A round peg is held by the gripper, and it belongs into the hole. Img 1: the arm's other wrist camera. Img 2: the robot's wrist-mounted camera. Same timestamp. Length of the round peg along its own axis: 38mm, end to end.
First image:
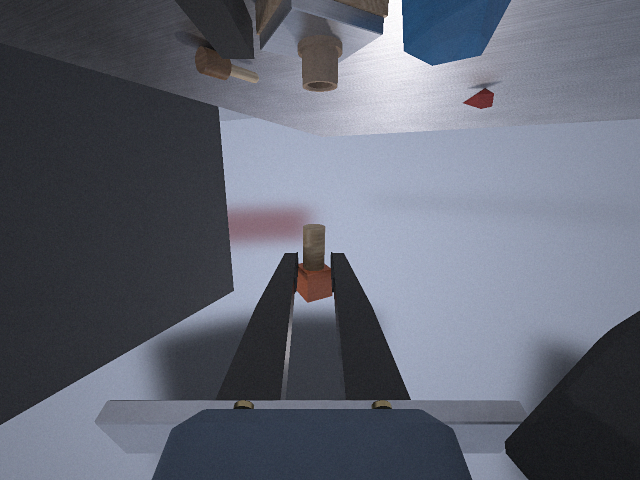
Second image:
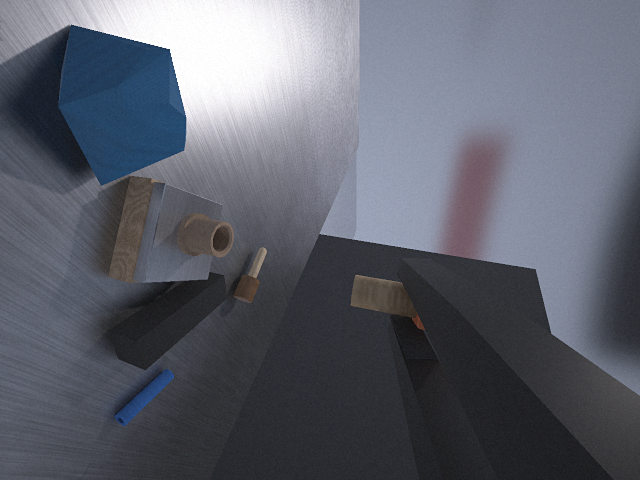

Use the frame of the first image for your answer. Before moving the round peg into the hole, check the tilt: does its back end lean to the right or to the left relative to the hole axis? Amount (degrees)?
1° left

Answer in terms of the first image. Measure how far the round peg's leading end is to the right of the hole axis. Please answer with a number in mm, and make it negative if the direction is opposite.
-2.8

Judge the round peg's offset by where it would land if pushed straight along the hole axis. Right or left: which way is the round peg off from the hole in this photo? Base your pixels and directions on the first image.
It's off to the left.

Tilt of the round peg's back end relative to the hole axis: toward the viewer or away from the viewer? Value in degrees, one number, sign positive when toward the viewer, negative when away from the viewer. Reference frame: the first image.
-5

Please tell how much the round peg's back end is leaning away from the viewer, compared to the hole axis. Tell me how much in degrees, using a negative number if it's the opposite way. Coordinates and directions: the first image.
5

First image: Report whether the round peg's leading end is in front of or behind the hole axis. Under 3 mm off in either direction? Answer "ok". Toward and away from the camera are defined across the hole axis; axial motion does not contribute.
in front

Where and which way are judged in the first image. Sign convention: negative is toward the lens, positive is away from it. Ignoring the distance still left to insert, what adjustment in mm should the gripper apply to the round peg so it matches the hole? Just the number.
14.0

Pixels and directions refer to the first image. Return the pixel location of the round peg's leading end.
(314, 226)

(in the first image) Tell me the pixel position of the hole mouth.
(319, 86)

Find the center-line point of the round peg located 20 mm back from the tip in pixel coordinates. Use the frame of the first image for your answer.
(313, 263)

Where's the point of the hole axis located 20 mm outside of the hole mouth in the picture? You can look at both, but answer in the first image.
(319, 130)

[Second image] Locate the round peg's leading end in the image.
(353, 290)

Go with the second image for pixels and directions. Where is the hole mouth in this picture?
(223, 239)

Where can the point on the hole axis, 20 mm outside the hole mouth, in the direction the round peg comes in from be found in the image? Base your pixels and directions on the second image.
(259, 246)

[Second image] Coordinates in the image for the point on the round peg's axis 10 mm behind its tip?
(381, 295)

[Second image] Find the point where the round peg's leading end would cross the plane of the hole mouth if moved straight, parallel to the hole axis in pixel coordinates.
(203, 257)

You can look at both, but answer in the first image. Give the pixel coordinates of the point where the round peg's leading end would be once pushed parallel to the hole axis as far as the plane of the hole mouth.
(313, 77)

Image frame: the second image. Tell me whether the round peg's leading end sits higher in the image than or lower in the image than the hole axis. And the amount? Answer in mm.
9.7 mm lower

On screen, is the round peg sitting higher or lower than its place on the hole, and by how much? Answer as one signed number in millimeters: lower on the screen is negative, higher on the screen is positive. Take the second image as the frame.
-9.7 mm
